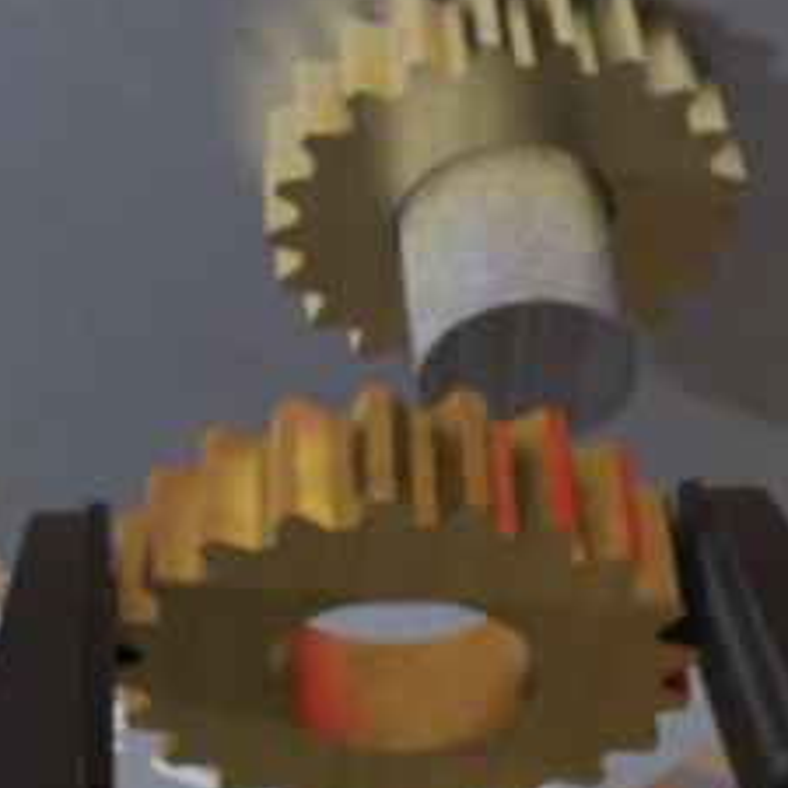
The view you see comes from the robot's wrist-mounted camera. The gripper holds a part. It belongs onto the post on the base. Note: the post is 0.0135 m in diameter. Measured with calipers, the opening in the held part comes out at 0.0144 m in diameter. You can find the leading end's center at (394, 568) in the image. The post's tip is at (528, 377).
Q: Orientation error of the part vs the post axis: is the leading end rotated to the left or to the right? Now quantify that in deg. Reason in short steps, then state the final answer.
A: Leading end at (394, 568)
10 mm back along its center line: (401, 728)
If it were straight, that would be at (408, 725)
The difference has a component of 7.9 px to the left
At about 19.55 px/mm, that's 7.9 / 19.55 = 0.4 mm
Its back end leans asin(0.4 / 10) = 2° that way, so its leading end points to the right
Answer: 2 deg right
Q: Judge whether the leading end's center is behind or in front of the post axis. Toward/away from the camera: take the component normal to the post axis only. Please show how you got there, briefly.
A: Leading end at (394, 568), post at (528, 377)
Gap along the axis ≈ 16.3 mm
Pushed straight on, it lands at (373, 348)
Its miss has a component of 45.8 px toward the viewer
Scale that way ≈ 11.14 px/mm
Offset = 45.8 / 11.14 = 4.1 mm
Answer: in front
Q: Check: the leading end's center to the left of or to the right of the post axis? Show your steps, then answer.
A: Leading end at (394, 568), post at (528, 377)
Gap along the axis ≈ 16.3 mm
Pushed straight on, it lands at (373, 348)
Its miss has a component of 149.9 px to the left
Scale that way ≈ 16.75 px/mm
Offset = 149.9 / 16.75 = 8.9 mm
Answer: left
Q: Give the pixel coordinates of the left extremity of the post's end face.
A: (417, 389)
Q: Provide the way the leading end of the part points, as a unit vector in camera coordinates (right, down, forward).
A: [0.05, -0.72, 0.70]
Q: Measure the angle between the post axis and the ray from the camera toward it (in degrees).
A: 49
